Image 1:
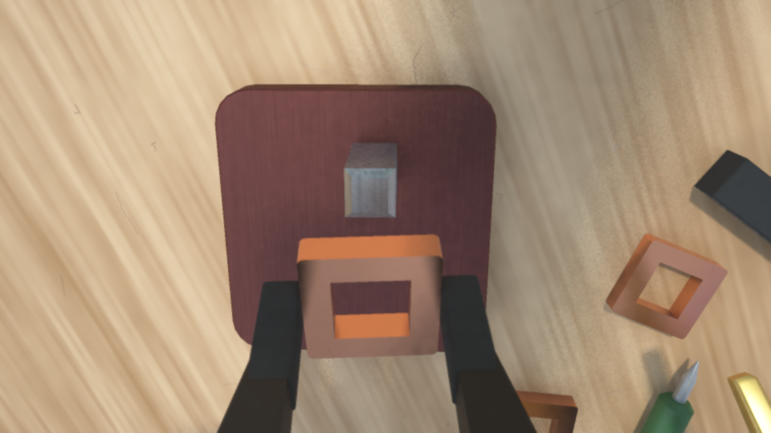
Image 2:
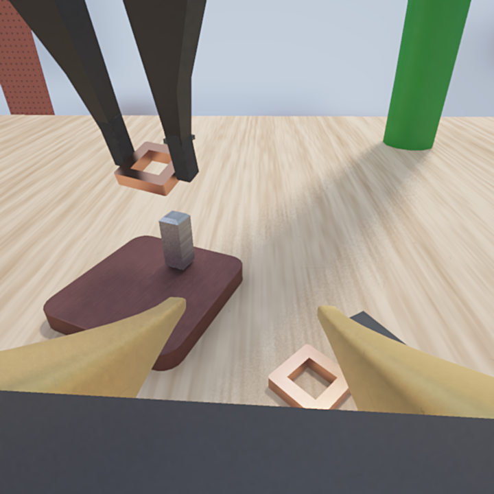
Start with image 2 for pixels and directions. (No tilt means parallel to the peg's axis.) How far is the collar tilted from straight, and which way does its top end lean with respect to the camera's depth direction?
16 degrees, top end toward the camera
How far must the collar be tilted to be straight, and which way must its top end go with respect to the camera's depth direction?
16 degrees, top end away from the camera
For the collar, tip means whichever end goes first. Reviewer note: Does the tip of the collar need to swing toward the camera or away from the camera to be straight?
The tip needs to swing 16° toward the camera.
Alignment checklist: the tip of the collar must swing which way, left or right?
left
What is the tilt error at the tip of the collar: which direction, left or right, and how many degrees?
Right, 8°
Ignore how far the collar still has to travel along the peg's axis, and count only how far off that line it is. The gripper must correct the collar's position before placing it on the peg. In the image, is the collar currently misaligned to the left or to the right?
To the left
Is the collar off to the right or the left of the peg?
It's off to the left.
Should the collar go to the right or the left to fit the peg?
It should go to the right.
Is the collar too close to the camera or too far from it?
Too close
